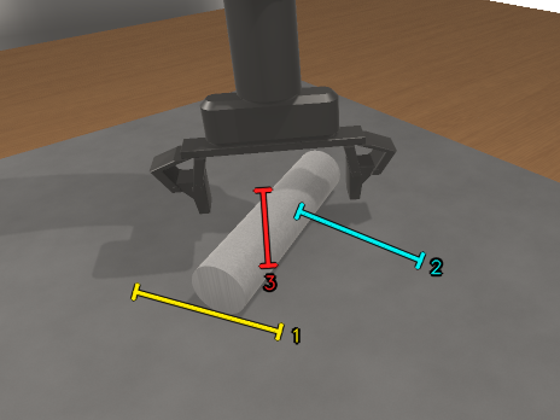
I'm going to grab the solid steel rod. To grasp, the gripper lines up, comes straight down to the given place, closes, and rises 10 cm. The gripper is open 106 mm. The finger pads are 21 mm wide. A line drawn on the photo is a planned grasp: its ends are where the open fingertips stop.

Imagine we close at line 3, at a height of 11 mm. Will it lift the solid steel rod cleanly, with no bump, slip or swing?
No
